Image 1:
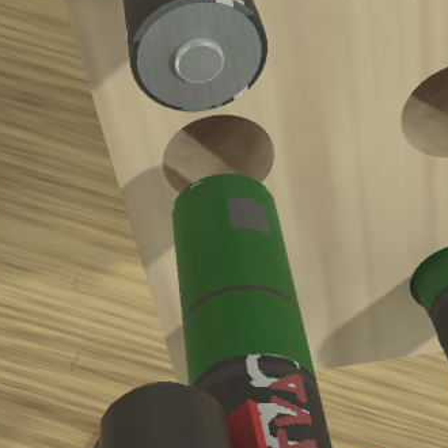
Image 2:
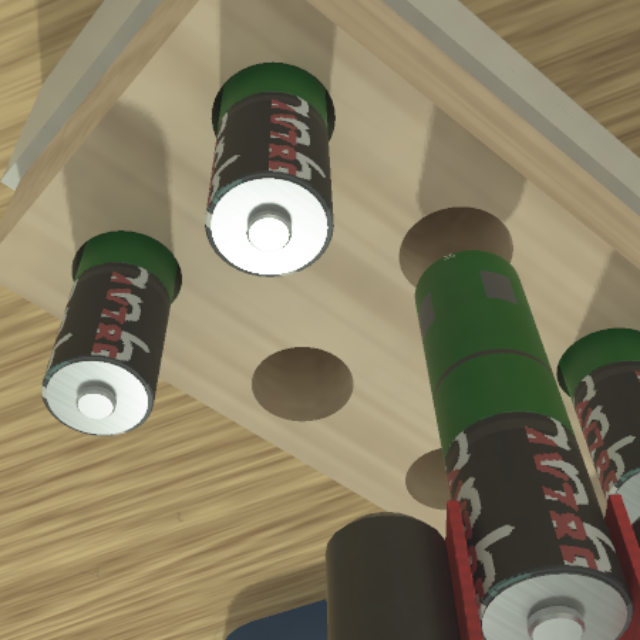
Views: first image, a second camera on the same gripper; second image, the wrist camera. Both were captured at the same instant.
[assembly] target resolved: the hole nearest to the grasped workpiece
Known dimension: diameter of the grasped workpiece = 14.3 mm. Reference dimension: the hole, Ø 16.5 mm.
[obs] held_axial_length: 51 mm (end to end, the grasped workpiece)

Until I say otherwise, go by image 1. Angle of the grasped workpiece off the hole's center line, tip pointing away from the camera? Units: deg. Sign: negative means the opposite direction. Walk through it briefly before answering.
Tip at (222, 210)
20 mm back along its center line: (241, 321)
If it were straight, that would be at (245, 317)
The difference has a component of 3.1 px away from the camera
At about 5.53 px/mm, that's 3.1 / 5.53 = 0.6 mm
Its back end leans asin(0.6 / 20) = 2° that way, so its tip points toward the camera
Answer: -2
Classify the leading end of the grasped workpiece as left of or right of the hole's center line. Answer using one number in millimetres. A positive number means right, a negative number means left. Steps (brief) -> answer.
Tip at (222, 210), hole at (218, 160)
Gap along the axis ≈ 10.3 mm
Pushed straight in, it lands at (213, 164)
Its miss has a component of 5.7 px left
Scale that way ≈ 6.84 px/mm
Offset = 5.7 / 6.84 = 0.8 mm
Answer: -0.8
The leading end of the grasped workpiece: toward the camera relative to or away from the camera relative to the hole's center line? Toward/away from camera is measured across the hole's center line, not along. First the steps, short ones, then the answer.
Image 1: tip at (222, 210), hole at (218, 160)
Image 2: tip at (467, 292), hole at (455, 254)
Let g be the gap along the axis, d the offset away from image 1's camera, and s the offset to the right in image 1
s ≈ -0.8 mm
In image 1 it looks 7.0 mm out along the axis: 0.63 g + 0.78 d = 7.0
In image 2 it looks 5.4 mm out along the axis: 0.61 g - 0.66 d + 0.44 s = 5.4
Solving: g = 10.2 mm, d = 0.7 mm
Answer: Away
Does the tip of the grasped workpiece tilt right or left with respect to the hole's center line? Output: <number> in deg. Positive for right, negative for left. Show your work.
Tip at (222, 210)
20 mm back along its center line: (241, 321)
If it were straight, that would be at (245, 317)
The difference has a component of 5.1 px left
At about 8.31 px/mm, that's 5.1 / 8.31 = 0.6 mm
Its back end leans asin(0.6 / 20) = 2° that way, so its tip points right
Answer: 2
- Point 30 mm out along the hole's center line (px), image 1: (251, 310)
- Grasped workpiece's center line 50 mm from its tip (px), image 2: (554, 620)
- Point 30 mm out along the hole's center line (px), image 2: (492, 403)
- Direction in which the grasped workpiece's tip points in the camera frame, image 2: [0.02, -0.52, 0.85]
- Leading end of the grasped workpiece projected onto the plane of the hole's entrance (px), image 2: (456, 247)
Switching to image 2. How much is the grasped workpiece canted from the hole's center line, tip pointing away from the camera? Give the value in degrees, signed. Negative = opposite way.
2
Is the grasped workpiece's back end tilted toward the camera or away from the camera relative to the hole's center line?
Toward
